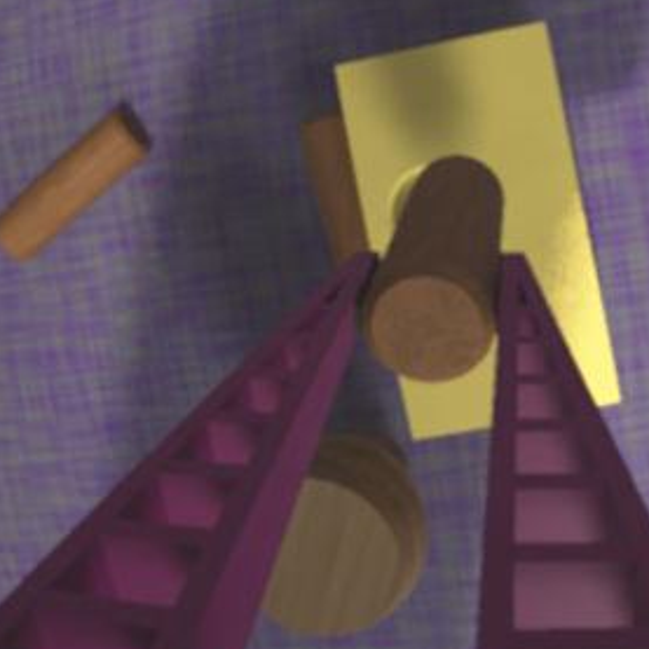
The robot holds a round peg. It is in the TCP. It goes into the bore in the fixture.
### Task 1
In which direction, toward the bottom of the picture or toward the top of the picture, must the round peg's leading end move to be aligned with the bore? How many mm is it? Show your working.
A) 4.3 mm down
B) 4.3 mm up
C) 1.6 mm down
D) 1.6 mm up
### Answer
Leading end at [458, 197], bore at [434, 212]
Gap along the axis ≈ 13.7 mm
Pushed straight in, it lands at [463, 195]
Its miss has a component of 17.1 px toward the top of the picture
Scale that way ≈ 3.96 px/mm
Offset = 17.1 / 3.96 = 4.3 mm
Final answer: A
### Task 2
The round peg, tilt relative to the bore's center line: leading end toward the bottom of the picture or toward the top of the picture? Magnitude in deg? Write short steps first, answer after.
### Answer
Leading end at [458, 197]
50 mm back along its center line: [439, 275]
If it were straight, that would be at [433, 208]
The difference has a component of 68.1 px toward the bottom of the picture
At about 5.43 px/mm, that's 68.1 / 5.43 = 12.5 mm
Its back end leans asin(12.5 / 50) = 14° that way, so its leading end points toward the top of the picture
Final answer: Up, 14°
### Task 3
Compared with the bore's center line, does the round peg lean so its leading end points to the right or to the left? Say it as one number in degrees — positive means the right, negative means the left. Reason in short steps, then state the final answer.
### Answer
Leading end at [458, 197]
50 mm back along its center line: [439, 275]
If it were straight, that would be at [433, 208]
The difference has a component of 4.6 px to the right
At about 5.41 px/mm, that's 4.6 / 5.41 = 0.9 mm
Its back end leans asin(0.9 / 50) = 1° that way, so its leading end points to the left
Final answer: -1
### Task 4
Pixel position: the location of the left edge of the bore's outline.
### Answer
[391, 212]
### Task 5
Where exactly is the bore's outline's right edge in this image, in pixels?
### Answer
[478, 213]
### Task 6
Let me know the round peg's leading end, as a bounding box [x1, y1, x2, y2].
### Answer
[420, 161, 496, 233]
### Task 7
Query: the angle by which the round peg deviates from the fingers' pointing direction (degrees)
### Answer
0°
